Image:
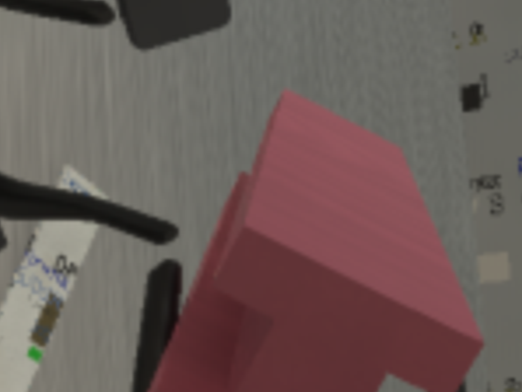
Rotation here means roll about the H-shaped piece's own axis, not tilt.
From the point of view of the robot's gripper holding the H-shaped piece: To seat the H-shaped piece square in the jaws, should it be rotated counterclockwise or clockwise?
counterclockwise
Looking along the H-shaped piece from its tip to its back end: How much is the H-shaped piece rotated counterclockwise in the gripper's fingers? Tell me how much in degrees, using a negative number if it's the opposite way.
27
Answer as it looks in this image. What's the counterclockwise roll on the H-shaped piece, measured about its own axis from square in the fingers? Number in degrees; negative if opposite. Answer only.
-27
